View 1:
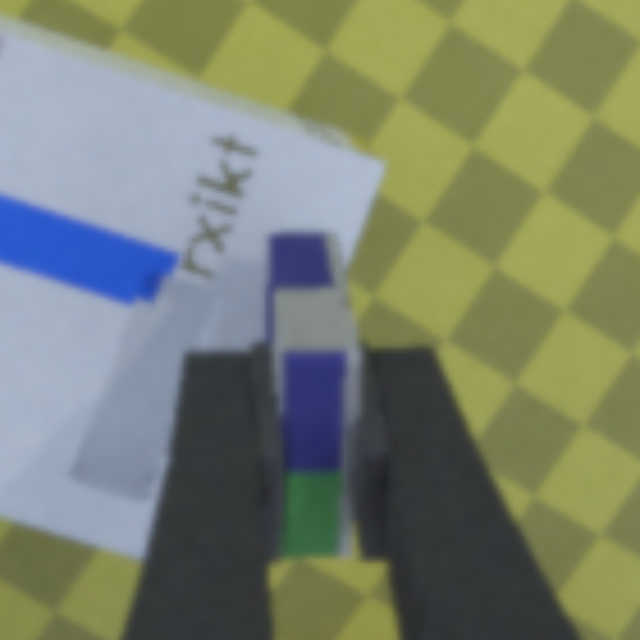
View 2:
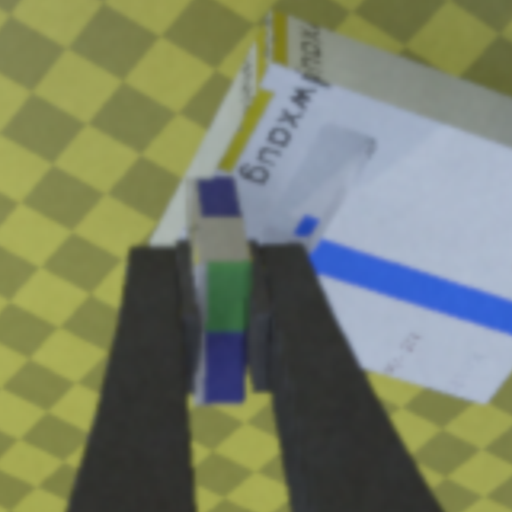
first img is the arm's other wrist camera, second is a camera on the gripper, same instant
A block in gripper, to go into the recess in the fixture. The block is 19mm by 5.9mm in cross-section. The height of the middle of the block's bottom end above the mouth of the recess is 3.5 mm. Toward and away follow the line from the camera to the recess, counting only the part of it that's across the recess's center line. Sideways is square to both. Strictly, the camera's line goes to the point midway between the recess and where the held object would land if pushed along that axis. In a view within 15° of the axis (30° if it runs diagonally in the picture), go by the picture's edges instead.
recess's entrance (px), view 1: (146, 388)
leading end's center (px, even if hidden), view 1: (299, 327)
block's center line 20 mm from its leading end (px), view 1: (316, 450)
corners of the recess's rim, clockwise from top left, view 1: (147, 267), (226, 294), (146, 505), (67, 480)
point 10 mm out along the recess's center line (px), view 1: (158, 424)
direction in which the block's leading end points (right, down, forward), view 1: [0.02, -0.36, 0.93]
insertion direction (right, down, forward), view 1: [-0.07, -0.14, 0.99]
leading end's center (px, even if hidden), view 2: (209, 243)
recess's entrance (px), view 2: (317, 191)
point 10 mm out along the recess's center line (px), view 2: (319, 246)
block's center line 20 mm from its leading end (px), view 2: (221, 330)
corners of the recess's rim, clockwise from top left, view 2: (325, 120), (381, 140), (309, 257), (256, 240)
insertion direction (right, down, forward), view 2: [0.10, -0.55, 0.83]
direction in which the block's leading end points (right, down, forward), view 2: [0.02, -0.36, 0.93]
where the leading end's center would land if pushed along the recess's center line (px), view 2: (210, 224)
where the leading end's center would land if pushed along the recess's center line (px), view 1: (293, 316)

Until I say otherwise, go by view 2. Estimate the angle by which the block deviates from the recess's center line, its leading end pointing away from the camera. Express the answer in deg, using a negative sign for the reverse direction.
12

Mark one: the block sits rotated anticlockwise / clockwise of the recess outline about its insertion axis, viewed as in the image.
anticlockwise

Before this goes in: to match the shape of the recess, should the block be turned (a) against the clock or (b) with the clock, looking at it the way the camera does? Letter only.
b

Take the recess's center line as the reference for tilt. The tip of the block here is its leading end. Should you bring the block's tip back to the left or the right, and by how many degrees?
The right, 6°

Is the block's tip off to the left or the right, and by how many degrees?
The left, 6°

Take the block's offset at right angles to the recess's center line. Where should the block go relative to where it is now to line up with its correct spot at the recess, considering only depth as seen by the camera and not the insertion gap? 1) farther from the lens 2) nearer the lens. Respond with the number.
2

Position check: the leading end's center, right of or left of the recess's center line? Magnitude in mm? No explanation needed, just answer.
left, 13.1 mm

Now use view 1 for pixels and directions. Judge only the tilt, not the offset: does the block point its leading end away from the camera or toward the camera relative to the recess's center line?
toward

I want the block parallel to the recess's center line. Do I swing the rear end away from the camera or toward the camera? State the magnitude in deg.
toward, 10°
